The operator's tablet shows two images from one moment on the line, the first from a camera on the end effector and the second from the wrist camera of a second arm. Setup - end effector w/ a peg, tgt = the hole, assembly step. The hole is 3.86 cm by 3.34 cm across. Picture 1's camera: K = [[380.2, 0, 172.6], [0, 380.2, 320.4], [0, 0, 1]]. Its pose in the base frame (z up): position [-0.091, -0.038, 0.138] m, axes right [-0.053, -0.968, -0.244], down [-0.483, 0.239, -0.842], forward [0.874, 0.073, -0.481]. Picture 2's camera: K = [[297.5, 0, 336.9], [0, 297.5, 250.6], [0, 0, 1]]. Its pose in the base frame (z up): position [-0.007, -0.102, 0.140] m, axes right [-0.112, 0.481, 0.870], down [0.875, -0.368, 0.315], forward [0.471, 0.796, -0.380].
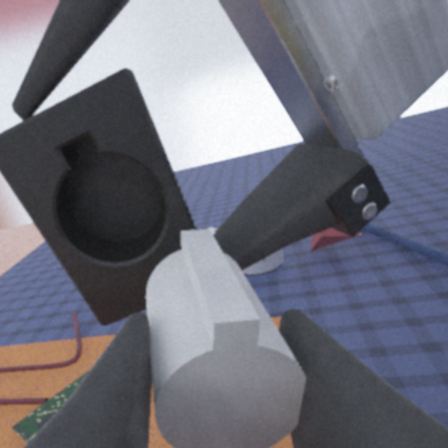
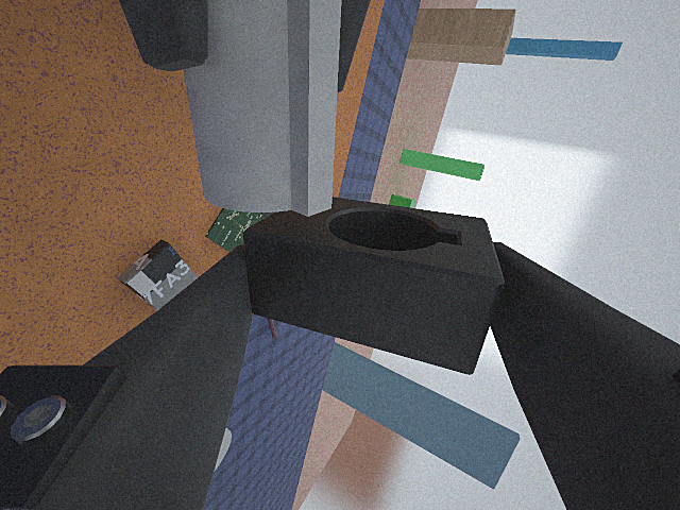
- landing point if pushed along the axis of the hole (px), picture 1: (192, 280)
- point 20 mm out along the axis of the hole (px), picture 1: (107, 237)
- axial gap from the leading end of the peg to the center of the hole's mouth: 0.97 cm
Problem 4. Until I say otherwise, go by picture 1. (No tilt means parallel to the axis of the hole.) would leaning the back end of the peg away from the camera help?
yes
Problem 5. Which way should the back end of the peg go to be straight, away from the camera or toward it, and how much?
Away from the camera, 2 degrees.
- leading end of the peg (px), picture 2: (265, 191)
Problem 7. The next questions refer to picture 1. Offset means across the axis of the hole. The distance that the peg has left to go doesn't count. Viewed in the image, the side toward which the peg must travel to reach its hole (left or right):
Left
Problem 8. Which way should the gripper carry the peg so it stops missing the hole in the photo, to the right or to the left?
It should carry it to the left.
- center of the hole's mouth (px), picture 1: (111, 213)
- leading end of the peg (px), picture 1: (196, 294)
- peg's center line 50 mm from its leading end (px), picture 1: (230, 402)
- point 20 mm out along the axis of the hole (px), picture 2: (390, 158)
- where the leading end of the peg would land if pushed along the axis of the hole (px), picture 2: (267, 223)
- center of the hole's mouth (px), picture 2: (382, 225)
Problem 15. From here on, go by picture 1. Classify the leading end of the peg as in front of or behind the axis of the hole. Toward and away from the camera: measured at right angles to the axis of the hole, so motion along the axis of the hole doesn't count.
behind
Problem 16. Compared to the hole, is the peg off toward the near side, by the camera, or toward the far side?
Toward the far side, 25.1 mm.
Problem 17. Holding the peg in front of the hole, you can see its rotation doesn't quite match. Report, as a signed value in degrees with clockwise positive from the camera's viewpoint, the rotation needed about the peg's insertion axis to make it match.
-21 degrees
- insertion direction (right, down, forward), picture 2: [-0.04, 0.90, 0.44]
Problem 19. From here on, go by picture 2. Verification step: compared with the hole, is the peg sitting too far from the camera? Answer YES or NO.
NO
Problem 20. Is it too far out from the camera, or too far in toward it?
Too far in toward the camera, 1.8 mm.
